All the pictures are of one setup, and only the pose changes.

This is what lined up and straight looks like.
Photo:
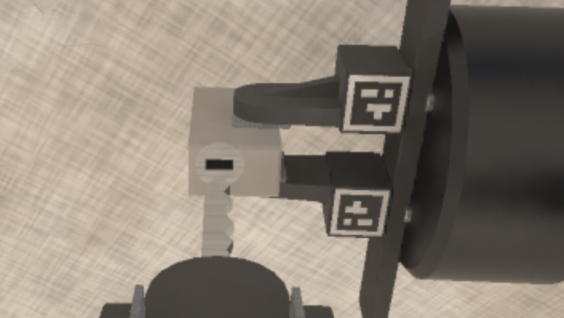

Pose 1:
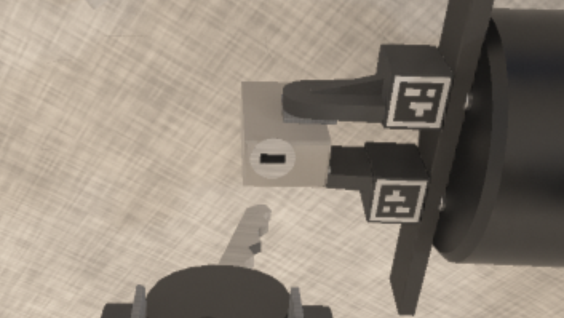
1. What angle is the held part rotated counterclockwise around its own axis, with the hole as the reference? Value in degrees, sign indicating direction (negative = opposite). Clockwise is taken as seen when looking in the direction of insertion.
+2
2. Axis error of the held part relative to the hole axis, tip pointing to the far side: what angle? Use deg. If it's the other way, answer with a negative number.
+12
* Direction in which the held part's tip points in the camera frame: [0.23, -0.41, 0.88]

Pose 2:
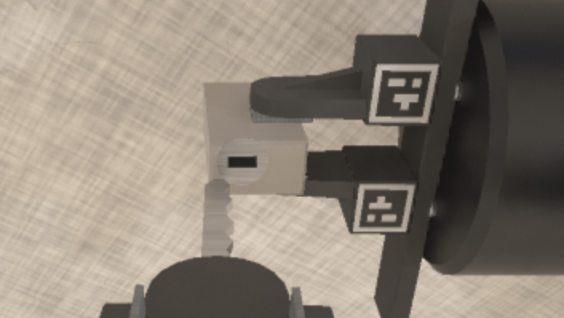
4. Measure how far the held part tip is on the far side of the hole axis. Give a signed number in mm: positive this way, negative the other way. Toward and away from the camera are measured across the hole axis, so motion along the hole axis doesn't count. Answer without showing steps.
+3.8
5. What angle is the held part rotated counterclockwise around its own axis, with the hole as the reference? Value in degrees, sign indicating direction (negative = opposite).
0
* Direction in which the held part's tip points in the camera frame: [0.00, -0.54, 0.84]
